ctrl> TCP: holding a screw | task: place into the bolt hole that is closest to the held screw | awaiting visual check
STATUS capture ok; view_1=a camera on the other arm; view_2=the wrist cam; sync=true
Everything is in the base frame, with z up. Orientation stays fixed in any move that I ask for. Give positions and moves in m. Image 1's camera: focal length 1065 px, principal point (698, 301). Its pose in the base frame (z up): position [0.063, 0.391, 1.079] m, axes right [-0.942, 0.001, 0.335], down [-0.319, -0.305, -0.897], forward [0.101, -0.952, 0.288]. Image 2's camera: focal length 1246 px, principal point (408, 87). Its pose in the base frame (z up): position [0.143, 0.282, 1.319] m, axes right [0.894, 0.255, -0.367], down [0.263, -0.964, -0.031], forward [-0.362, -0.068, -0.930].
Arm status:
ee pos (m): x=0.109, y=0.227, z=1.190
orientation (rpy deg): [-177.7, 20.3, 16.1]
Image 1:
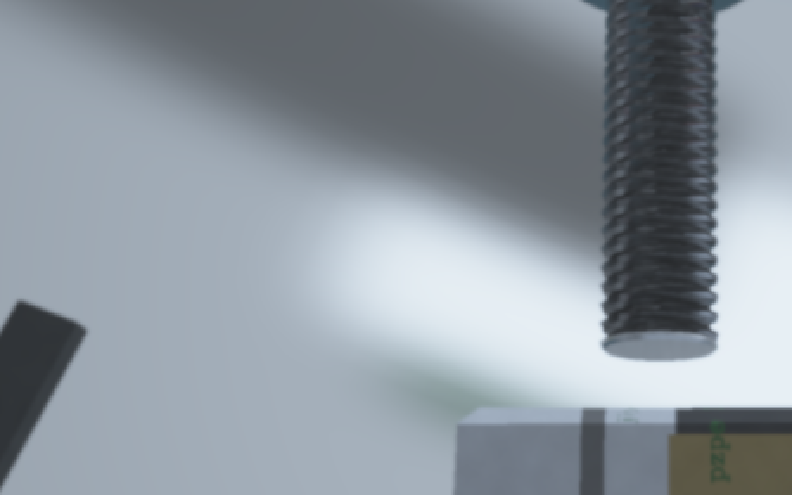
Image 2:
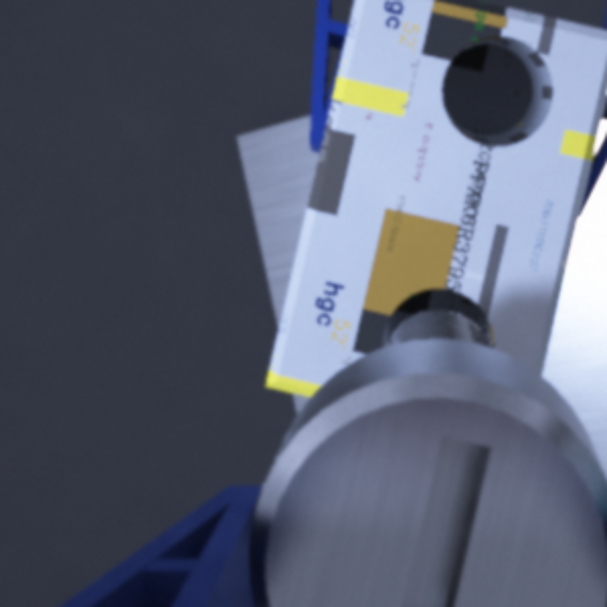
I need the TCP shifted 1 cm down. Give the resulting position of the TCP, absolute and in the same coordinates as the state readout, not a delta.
x=0.109, y=0.227, z=1.180
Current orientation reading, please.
[-177.7, 20.3, 16.1]
